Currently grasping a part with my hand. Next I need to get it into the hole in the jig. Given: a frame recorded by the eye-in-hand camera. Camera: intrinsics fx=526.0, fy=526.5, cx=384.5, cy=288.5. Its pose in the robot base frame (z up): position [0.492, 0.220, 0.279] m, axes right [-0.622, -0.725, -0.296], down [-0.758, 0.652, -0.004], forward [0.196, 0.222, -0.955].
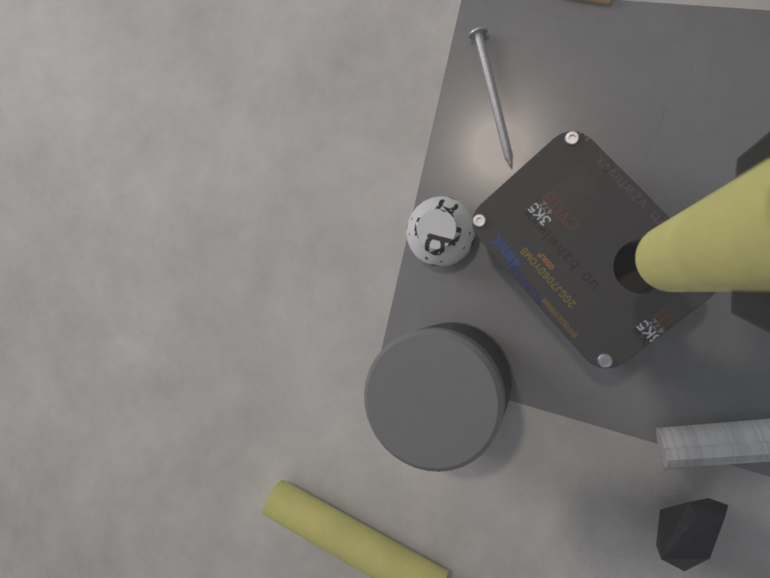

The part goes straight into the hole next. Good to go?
Yes. It's lined up and straight, so guide it straight in.

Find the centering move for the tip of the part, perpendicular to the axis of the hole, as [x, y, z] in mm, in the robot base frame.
[-0.4, -0.3, 0.0]

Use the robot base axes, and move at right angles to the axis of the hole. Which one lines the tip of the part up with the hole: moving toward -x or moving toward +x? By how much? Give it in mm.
0.4 mm -x

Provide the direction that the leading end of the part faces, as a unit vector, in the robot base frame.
[0.00, 0.00, -1.00]

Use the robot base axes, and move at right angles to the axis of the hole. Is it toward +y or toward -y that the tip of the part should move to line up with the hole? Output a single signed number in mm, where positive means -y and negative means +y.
+0.3

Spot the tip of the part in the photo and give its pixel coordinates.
[672, 257]

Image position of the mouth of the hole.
[643, 266]

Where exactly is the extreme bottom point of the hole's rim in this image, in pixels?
[643, 293]

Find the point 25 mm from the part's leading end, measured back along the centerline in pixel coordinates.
[694, 251]

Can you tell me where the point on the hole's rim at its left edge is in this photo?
[613, 266]

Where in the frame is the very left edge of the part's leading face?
[635, 258]

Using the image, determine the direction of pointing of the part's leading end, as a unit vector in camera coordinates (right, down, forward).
[0.30, 0.01, 0.96]

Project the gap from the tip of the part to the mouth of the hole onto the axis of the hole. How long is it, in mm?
Can't tell exactly from nearly end-on: about 52 to 77 mm. A side view would help.

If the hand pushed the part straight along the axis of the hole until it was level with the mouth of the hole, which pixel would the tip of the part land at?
[641, 266]

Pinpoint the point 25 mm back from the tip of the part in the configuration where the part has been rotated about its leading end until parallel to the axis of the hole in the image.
[694, 251]
